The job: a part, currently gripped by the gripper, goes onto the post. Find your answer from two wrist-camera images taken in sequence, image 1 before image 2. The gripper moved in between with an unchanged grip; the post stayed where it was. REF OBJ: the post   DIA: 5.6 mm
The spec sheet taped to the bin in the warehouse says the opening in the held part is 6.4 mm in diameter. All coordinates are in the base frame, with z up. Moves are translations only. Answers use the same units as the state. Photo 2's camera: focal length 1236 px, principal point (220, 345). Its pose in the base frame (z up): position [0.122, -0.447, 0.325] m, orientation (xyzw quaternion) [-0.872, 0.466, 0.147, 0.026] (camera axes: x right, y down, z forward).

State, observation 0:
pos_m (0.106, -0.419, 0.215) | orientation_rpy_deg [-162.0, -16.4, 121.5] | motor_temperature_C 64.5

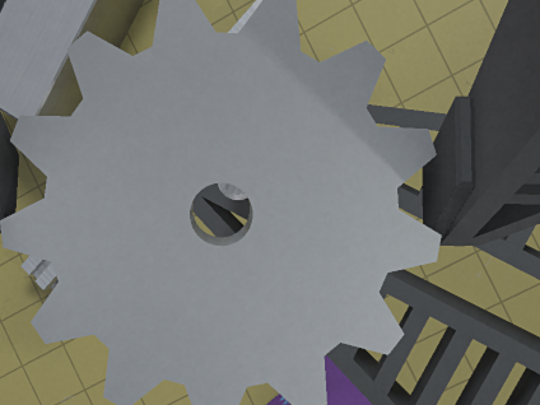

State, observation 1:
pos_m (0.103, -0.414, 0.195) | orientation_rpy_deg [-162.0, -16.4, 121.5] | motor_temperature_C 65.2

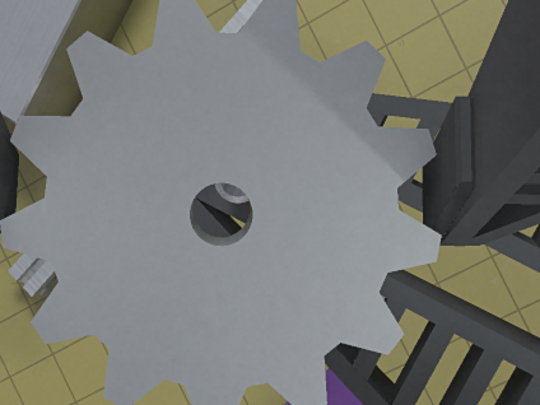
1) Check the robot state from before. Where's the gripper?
(0.103, -0.414, 0.195)

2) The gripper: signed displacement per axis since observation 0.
(-0.003, 0.005, -0.020)

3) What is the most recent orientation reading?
[-162.0, -16.4, 121.5]
